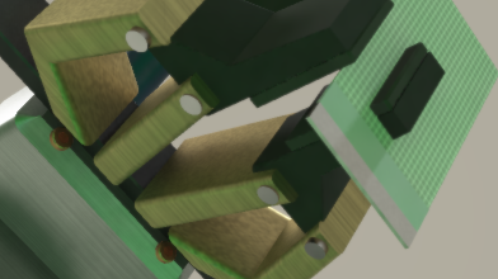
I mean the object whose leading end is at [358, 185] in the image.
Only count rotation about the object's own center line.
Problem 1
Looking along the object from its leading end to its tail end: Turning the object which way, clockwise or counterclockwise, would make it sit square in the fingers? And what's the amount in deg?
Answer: counterclockwise, 2°
